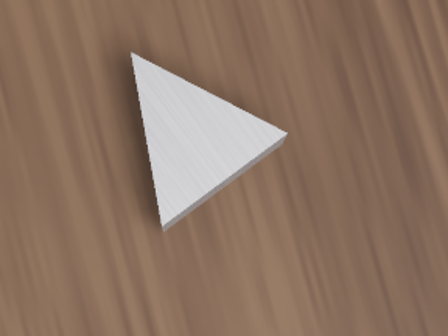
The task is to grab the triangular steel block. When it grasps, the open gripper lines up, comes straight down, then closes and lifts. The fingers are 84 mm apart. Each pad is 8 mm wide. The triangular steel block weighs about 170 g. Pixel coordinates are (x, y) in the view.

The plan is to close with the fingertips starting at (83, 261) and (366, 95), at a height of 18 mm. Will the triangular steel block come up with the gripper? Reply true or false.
true
